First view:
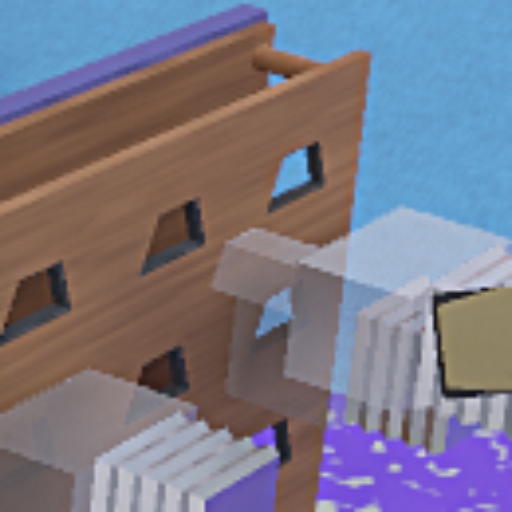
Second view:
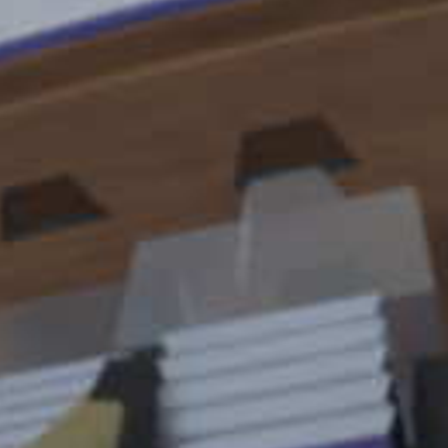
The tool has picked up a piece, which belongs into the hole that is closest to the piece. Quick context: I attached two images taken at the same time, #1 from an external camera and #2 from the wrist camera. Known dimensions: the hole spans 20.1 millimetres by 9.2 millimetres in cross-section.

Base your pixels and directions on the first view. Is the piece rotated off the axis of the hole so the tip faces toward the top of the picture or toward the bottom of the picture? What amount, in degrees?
0°

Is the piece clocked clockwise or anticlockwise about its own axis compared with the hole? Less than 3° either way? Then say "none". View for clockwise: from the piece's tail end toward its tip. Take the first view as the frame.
none

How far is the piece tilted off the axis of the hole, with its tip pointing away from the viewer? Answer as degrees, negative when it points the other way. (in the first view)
-1

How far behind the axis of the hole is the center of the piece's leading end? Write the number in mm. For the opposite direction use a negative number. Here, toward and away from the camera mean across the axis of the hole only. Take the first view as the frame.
0.3
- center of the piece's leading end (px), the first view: (237, 254)
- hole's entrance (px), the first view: (176, 233)
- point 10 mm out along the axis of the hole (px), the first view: (222, 248)
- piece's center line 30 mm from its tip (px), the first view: (382, 301)
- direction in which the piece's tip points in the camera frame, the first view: [-0.87, -0.21, 0.45]
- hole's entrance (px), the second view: (289, 151)
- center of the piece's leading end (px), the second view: (290, 193)
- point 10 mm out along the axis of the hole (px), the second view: (288, 182)
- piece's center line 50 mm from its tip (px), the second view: (292, 417)
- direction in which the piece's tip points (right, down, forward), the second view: [0.00, -0.66, 0.75]
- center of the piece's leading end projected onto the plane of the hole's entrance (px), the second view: (290, 153)
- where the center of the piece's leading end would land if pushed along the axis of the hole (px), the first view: (176, 234)

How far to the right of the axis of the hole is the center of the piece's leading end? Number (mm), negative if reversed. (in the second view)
0.3
